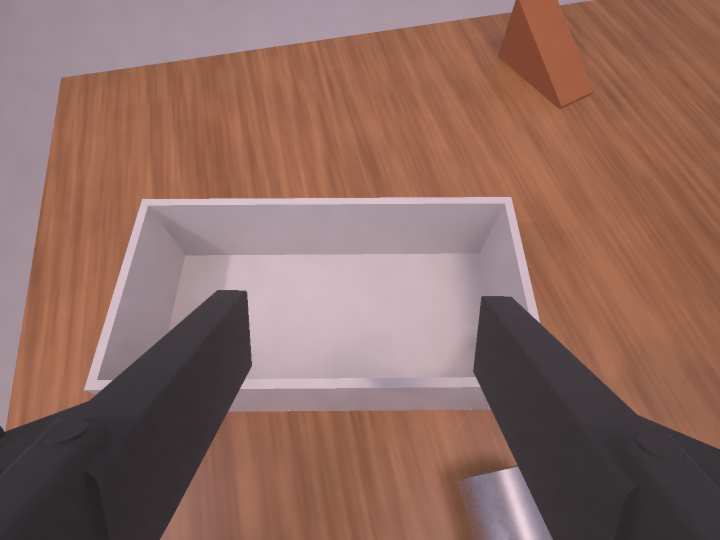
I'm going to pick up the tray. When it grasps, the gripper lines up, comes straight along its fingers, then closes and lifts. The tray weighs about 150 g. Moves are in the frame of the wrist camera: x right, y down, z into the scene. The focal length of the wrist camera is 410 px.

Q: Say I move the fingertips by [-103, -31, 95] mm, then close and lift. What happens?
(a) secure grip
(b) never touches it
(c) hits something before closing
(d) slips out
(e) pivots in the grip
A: a

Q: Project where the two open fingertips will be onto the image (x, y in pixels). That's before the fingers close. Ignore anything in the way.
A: [97, 241] and [220, 244]

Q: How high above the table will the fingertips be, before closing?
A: 44 mm

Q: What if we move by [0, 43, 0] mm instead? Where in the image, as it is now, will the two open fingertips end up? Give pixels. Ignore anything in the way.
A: [249, 485] and [477, 491]

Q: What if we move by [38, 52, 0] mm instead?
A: [385, 517] and [613, 523]

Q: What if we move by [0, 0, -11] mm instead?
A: [238, 336] and [489, 342]

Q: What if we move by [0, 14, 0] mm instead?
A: [249, 379] and [477, 385]

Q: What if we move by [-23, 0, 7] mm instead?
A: [179, 326] and [393, 331]

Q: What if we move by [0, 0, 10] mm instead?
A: [258, 326] and [467, 330]

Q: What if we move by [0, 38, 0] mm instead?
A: [249, 468] and [477, 474]

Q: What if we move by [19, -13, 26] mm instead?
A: [324, 282] and [510, 286]
